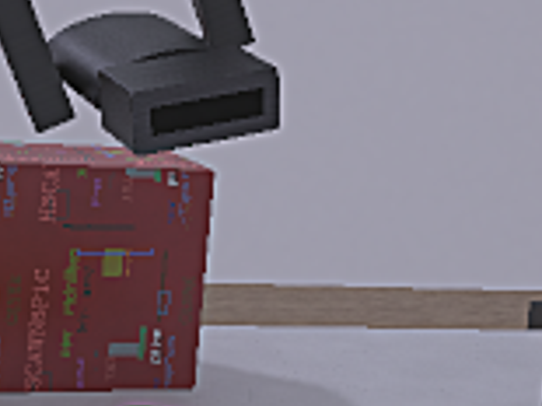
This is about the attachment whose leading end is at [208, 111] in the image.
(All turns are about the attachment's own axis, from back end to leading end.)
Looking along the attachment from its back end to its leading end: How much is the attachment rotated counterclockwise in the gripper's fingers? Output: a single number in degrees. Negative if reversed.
+17
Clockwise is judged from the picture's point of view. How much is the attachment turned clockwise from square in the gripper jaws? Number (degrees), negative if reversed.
+17
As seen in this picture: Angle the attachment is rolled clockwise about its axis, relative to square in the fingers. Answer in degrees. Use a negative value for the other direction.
+17
